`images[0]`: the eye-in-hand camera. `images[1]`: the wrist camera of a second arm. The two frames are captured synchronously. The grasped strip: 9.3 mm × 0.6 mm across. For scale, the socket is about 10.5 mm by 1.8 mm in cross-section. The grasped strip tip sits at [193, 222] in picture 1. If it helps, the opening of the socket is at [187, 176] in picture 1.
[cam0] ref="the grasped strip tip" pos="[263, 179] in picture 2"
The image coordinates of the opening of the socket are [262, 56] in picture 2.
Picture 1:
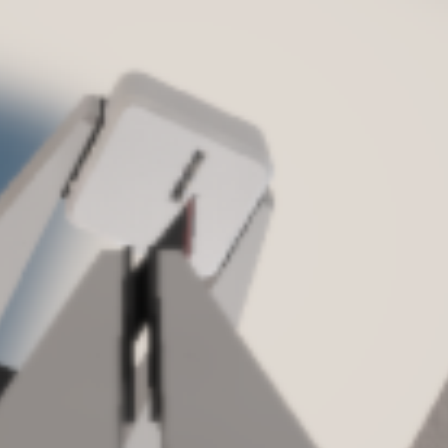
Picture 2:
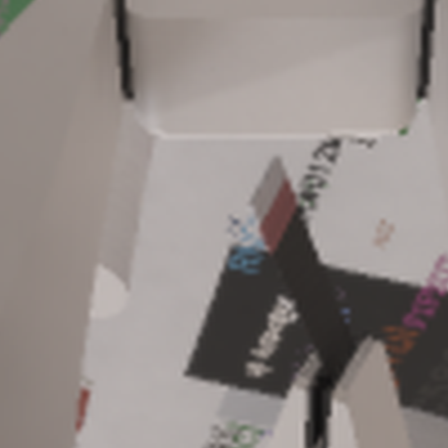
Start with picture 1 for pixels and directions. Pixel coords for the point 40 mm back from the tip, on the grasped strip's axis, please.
[149, 286]

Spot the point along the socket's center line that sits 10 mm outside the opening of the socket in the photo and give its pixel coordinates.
[189, 199]

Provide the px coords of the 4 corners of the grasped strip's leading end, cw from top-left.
[193, 194], [196, 194], [193, 250], [189, 250]

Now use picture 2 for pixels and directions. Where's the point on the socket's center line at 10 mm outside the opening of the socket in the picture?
[263, 122]

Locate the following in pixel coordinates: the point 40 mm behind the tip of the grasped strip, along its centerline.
[335, 346]

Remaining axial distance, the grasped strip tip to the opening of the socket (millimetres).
20 mm

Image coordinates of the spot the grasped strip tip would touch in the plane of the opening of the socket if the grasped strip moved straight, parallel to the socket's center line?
[261, 55]

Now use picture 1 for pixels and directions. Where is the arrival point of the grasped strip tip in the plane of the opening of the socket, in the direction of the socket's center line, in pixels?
[188, 176]

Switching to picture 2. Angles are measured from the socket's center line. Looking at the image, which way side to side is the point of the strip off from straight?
Left

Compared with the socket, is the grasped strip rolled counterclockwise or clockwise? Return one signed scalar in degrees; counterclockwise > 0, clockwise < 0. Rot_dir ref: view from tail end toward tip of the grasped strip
25

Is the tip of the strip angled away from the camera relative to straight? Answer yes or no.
no

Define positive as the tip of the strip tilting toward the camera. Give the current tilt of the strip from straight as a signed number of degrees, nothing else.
7

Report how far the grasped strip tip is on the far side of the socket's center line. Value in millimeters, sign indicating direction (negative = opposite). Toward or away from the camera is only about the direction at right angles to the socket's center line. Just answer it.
0

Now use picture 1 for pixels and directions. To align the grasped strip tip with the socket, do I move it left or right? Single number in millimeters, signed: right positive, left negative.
0
